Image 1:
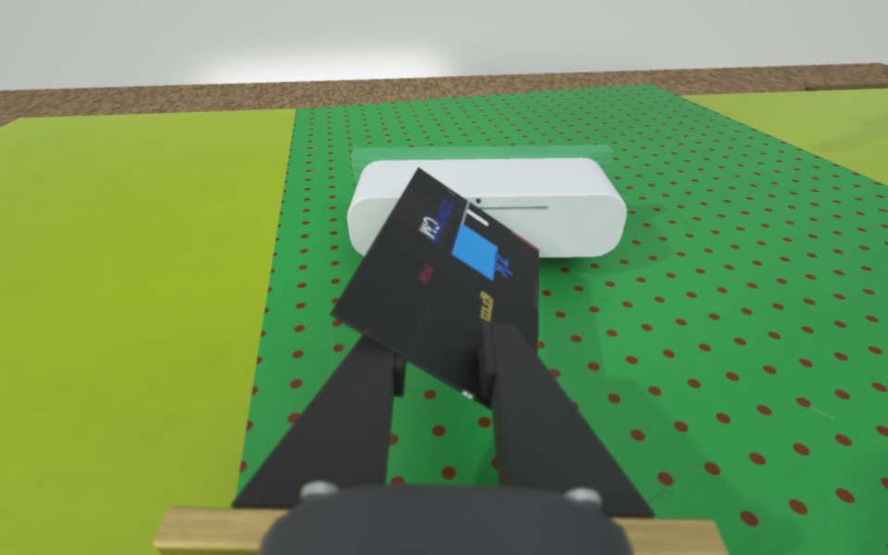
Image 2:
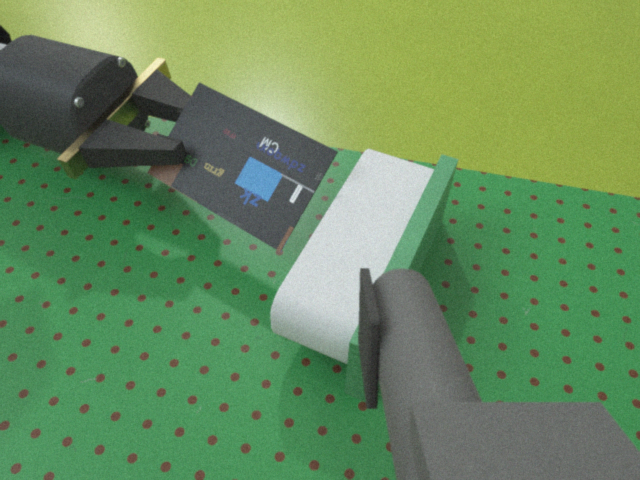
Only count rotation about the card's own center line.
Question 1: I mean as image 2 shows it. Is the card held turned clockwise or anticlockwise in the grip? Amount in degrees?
30° anticlockwise

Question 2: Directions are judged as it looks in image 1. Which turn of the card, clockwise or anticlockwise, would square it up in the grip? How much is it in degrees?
30° anticlockwise

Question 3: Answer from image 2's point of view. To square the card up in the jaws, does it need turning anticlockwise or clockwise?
Clockwise

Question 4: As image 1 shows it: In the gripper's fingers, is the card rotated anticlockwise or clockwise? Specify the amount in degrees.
30° clockwise

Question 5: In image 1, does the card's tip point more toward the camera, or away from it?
Away
